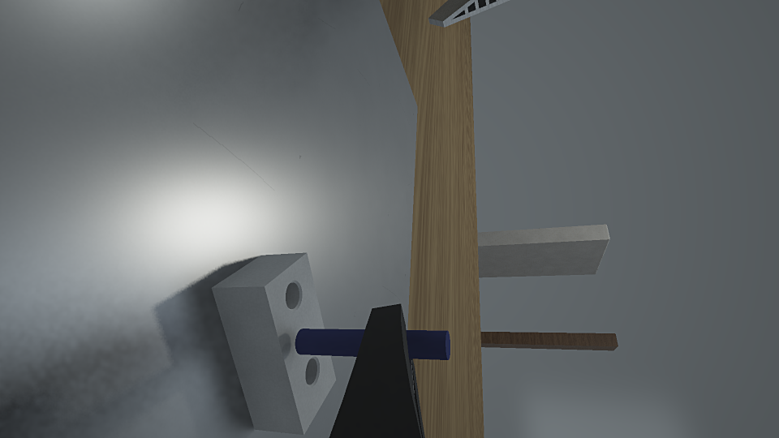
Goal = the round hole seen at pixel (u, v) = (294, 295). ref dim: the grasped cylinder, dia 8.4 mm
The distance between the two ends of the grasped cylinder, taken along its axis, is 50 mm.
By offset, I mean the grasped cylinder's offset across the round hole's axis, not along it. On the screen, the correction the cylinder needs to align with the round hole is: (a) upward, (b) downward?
(a) upward
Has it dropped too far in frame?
Yes
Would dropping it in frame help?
No
